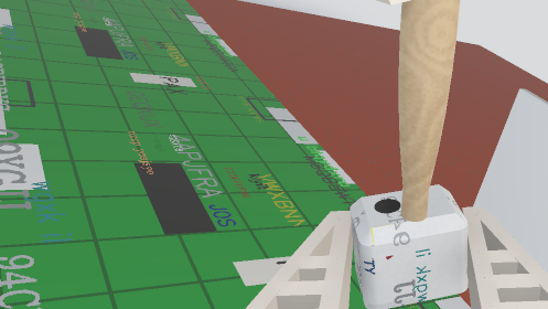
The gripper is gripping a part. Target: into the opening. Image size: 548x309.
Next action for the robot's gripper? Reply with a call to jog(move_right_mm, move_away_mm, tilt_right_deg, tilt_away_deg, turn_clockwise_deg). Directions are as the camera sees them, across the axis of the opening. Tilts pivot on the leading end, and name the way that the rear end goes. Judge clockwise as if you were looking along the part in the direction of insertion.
jog(-4.5, 8.6, -7, -4, 0)
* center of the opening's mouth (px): (387, 205)
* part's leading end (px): (413, 215)
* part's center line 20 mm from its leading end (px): (422, 102)
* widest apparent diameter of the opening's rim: 27 px
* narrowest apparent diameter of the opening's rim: 14 px
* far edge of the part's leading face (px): (413, 209)
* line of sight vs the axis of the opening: 58°
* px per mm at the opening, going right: 5.5
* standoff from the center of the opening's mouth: 3.2 mm
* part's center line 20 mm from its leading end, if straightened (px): (408, 105)
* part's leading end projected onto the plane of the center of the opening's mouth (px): (414, 231)
